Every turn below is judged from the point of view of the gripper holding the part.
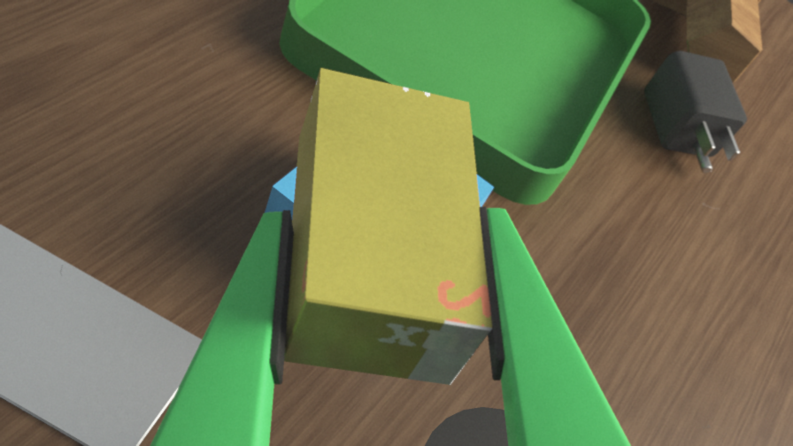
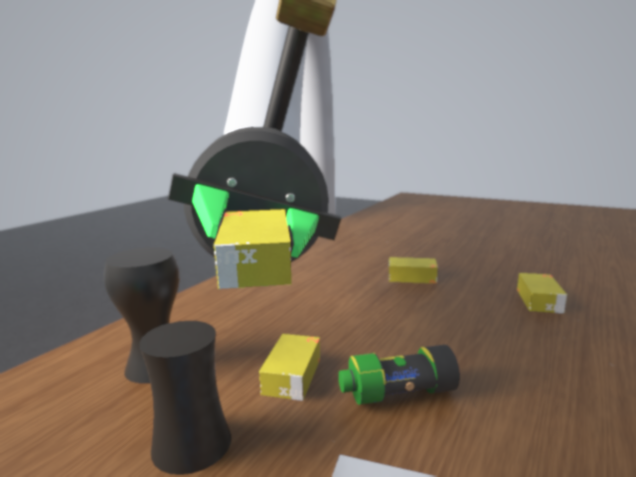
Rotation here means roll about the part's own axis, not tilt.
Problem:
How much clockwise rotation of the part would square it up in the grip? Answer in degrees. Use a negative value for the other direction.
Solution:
-18
